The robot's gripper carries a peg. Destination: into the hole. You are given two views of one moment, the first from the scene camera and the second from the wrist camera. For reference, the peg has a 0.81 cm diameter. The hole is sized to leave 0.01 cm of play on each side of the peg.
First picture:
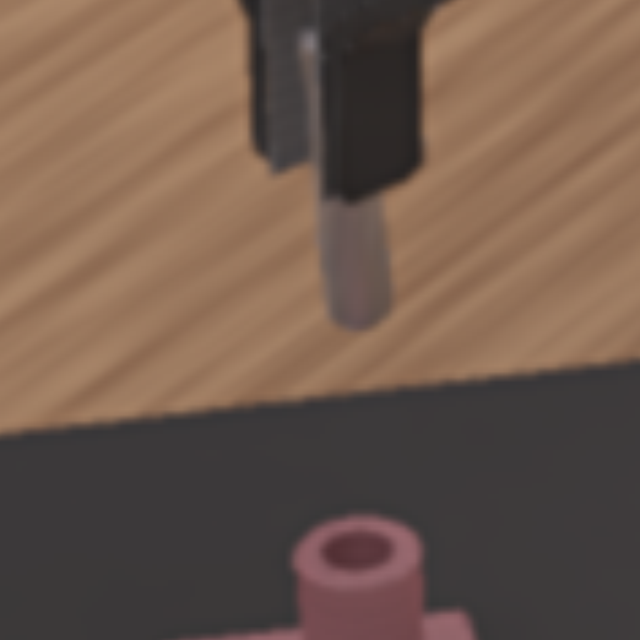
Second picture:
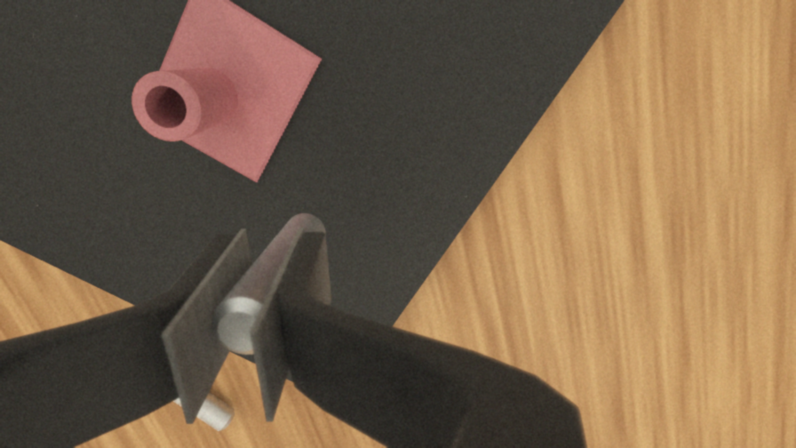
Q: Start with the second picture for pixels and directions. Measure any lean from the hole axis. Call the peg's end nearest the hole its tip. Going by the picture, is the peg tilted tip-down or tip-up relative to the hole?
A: tip-down
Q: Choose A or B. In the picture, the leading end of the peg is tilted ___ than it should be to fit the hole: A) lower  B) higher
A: A
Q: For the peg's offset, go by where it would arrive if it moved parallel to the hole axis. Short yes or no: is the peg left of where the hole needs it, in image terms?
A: No
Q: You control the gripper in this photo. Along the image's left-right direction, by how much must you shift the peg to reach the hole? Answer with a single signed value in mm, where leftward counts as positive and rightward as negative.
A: +28.4 mm
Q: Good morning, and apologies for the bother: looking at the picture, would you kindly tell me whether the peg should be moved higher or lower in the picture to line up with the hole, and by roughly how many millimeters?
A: Higher, by 23.5 mm
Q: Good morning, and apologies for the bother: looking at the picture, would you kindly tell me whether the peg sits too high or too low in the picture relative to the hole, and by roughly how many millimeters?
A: Too low, by 23.5 mm
